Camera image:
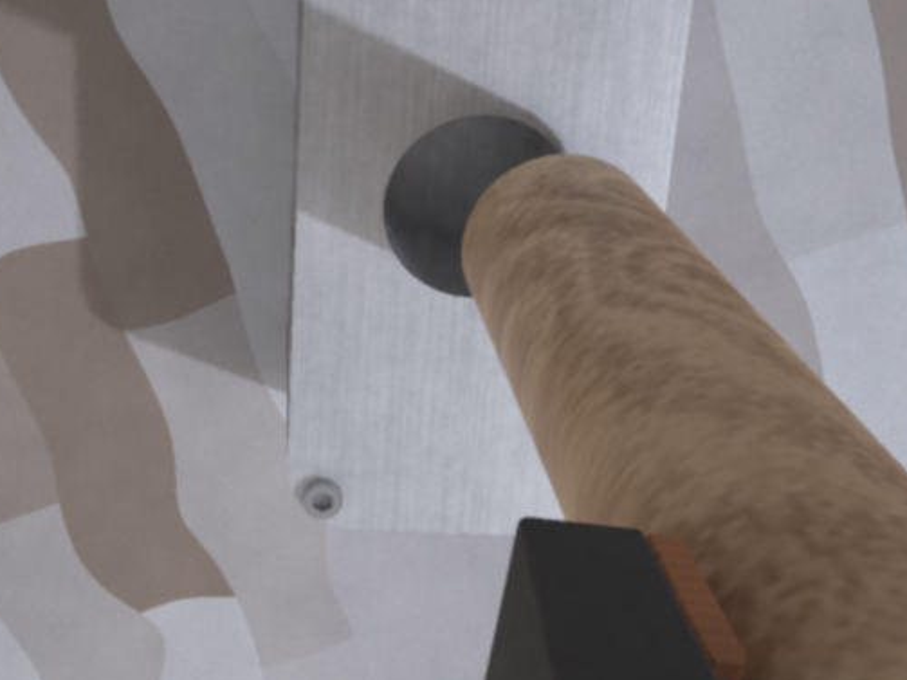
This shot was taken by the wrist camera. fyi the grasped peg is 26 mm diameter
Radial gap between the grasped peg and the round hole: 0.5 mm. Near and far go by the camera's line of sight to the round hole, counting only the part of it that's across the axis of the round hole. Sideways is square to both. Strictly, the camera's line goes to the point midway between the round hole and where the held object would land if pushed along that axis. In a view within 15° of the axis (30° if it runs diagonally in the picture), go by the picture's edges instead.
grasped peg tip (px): (559, 247)
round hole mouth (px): (478, 208)
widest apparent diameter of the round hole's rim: 195 px
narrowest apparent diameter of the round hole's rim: 180 px
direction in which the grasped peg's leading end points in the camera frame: [0.06, -0.35, 0.93]
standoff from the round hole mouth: 11.8 mm
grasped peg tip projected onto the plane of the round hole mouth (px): (543, 222)
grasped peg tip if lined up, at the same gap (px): (490, 232)
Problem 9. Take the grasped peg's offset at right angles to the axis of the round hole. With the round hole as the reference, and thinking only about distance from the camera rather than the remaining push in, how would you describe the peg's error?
Further from the camera than the target
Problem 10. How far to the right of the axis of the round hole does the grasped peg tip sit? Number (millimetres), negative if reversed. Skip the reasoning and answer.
6.9
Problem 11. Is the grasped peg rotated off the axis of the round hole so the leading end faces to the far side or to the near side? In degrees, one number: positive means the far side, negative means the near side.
-1
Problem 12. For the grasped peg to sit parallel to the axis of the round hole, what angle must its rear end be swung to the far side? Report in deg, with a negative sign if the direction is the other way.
-1
